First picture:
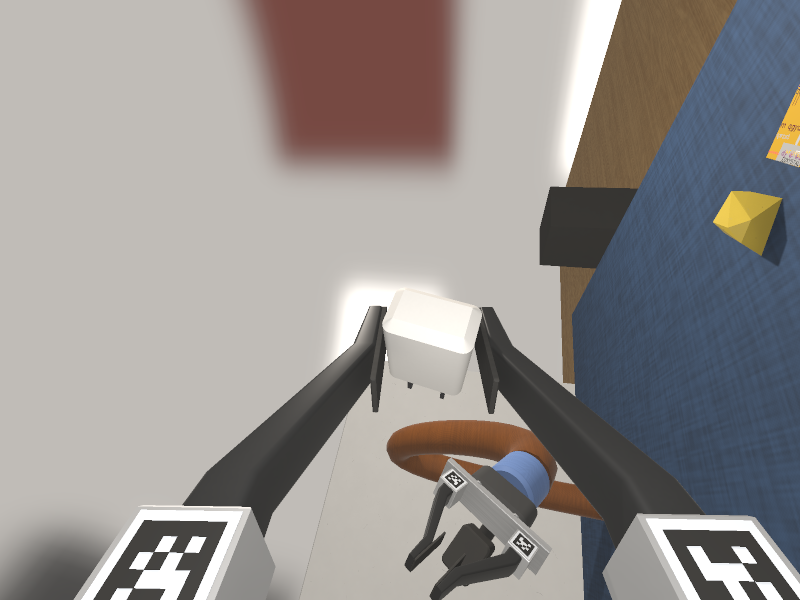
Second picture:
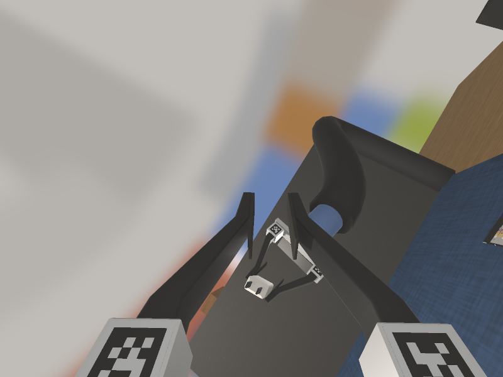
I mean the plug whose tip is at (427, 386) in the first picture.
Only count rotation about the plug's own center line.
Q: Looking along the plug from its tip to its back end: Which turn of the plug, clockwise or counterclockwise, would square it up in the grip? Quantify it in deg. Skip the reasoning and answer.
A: clockwise, 18°
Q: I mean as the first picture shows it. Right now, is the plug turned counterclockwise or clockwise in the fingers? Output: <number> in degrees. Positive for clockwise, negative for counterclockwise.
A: 18
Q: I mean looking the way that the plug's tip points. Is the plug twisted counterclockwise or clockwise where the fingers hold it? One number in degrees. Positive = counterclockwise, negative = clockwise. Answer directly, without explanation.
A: -18
